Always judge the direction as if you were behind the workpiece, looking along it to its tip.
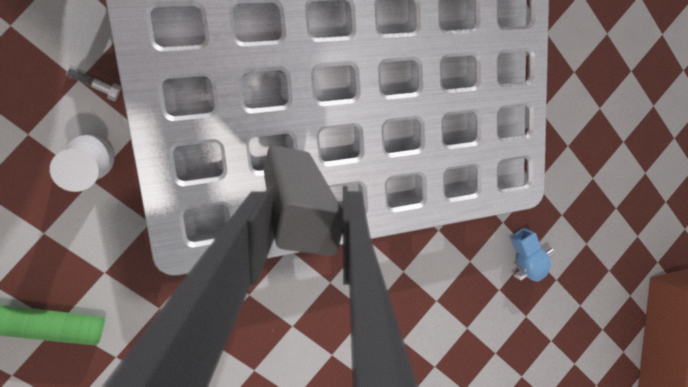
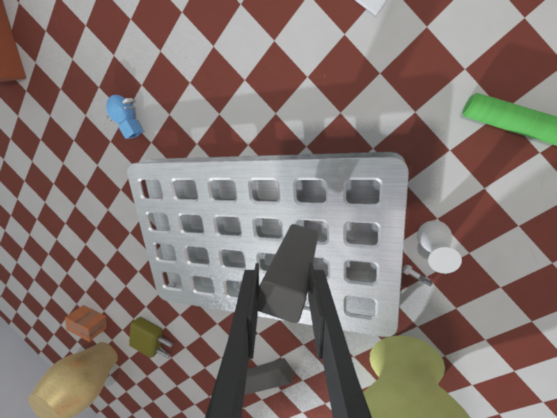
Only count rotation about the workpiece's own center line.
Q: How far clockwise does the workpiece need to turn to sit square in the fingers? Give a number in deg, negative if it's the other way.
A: -13
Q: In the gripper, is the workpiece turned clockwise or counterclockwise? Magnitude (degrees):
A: Clockwise, 13°
